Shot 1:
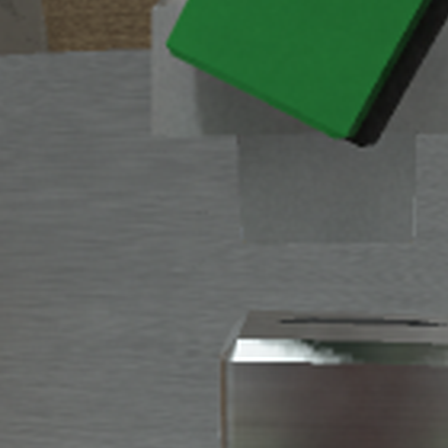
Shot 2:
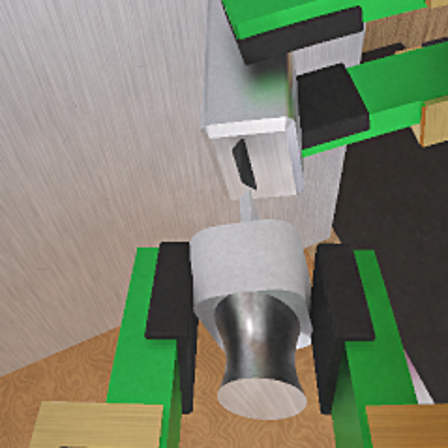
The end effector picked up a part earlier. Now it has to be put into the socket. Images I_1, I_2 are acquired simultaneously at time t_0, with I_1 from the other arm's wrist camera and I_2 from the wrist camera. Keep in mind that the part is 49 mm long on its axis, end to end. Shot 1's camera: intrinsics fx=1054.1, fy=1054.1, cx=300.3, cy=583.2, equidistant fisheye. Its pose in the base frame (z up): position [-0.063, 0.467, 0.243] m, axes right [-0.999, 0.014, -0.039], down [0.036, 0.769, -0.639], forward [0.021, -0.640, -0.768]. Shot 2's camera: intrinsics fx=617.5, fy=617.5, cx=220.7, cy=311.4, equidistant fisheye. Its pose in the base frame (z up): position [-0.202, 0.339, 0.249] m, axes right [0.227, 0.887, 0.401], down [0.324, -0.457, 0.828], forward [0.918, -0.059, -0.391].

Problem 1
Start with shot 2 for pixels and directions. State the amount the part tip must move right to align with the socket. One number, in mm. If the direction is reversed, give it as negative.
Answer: -1.7
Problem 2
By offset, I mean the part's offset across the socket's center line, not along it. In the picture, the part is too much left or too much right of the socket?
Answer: Too much right
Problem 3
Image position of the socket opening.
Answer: [244, 166]
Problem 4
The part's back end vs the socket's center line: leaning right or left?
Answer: right
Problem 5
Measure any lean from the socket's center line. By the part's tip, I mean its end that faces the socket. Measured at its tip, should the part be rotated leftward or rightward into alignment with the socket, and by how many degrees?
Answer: Rightward, 3°
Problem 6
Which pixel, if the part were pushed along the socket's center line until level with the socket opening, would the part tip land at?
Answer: [250, 176]
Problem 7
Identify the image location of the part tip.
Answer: [251, 211]
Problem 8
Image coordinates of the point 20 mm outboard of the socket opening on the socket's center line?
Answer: [244, 233]
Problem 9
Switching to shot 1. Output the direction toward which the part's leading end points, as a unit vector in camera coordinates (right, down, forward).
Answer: [0.02, 0.88, 0.48]
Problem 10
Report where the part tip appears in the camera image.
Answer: [327, 241]
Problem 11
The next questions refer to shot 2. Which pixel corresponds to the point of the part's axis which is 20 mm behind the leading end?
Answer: [256, 282]
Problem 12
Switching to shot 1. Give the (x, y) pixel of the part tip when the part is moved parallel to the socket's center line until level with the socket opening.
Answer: [326, 321]
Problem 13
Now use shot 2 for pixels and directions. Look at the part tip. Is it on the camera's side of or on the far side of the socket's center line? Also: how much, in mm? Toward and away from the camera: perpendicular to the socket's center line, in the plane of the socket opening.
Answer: 4.7 mm to the far side
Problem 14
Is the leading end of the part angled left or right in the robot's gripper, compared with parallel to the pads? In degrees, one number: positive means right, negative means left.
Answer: -3
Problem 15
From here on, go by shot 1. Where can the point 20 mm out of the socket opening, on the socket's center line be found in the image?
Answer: [366, 173]
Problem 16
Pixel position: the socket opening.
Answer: [363, 321]
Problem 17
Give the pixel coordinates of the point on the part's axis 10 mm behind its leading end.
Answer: [327, 166]
